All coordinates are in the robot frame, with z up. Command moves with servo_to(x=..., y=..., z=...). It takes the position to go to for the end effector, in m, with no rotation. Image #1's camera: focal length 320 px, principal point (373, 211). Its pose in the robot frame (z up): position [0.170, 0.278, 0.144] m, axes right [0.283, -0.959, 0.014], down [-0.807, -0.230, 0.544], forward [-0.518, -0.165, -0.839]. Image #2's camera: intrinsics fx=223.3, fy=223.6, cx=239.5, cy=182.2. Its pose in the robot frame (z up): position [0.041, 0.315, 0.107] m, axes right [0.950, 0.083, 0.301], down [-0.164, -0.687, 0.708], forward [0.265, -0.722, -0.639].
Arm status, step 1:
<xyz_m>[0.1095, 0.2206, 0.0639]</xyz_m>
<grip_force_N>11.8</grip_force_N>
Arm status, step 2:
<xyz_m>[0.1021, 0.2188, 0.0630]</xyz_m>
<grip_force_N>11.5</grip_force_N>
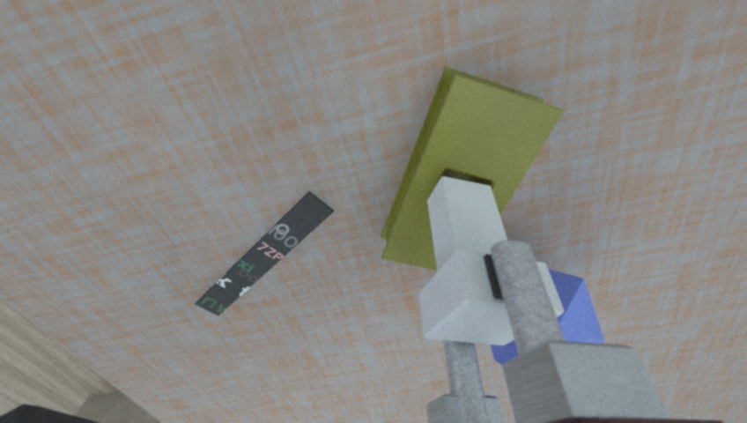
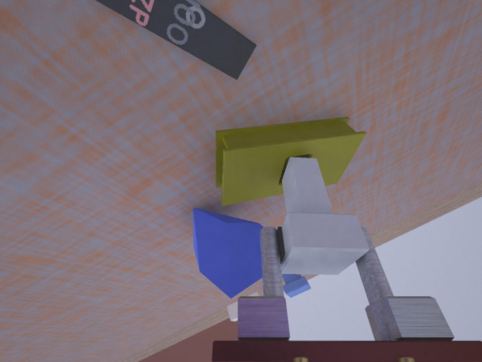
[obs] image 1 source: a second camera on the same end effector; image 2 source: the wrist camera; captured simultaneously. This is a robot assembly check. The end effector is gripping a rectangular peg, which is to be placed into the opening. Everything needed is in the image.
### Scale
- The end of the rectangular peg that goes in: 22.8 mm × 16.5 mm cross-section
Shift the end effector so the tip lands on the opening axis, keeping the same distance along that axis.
servo_to(x=0.1019, y=0.2161, z=0.0630)
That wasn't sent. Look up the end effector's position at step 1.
[0.1095, 0.2206, 0.0639]
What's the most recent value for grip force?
11.5 N
